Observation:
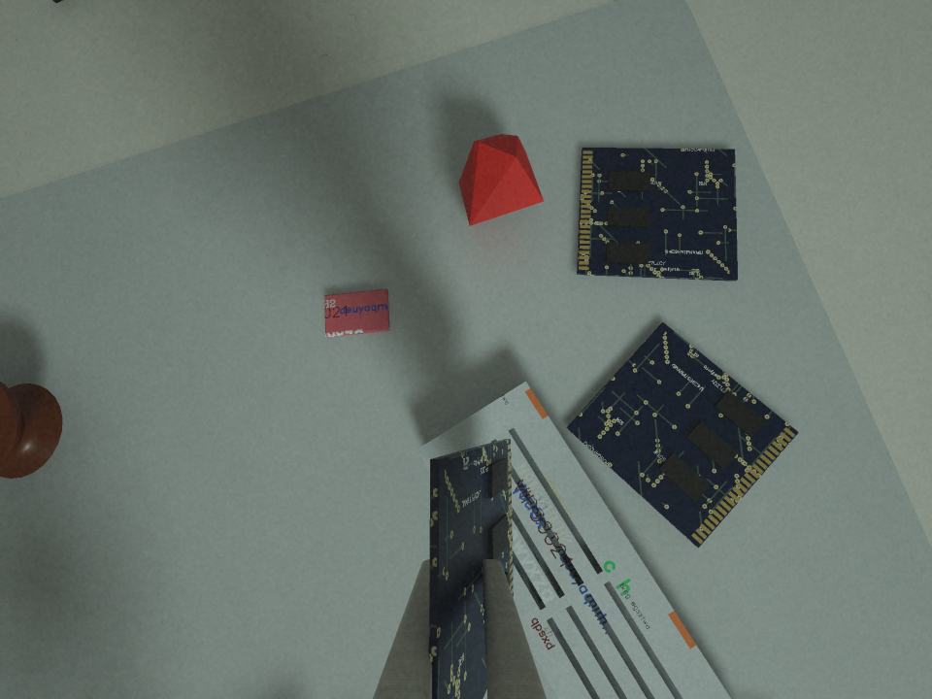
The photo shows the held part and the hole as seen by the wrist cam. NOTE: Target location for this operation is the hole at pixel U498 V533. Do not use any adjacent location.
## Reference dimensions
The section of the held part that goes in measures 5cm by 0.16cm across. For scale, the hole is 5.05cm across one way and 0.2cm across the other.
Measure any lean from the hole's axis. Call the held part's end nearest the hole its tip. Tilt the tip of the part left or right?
Left
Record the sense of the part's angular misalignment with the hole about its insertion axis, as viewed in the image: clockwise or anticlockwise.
clockwise
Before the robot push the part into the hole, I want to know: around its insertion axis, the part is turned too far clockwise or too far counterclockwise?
Too far clockwise
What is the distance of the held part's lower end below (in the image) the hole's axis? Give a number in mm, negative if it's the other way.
-4.8
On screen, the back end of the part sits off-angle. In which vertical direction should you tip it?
Up
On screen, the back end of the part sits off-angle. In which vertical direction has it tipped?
Down
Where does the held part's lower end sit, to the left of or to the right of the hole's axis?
Right
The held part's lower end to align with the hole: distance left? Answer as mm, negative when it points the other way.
+3.4
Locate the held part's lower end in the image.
[509, 530]
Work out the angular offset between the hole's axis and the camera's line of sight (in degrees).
13°
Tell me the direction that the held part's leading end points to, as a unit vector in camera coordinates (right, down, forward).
[0.31, 0.13, 0.94]
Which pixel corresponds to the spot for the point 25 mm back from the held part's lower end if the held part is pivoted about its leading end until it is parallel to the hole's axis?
[509, 558]
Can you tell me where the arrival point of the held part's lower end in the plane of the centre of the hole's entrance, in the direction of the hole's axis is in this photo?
[509, 517]
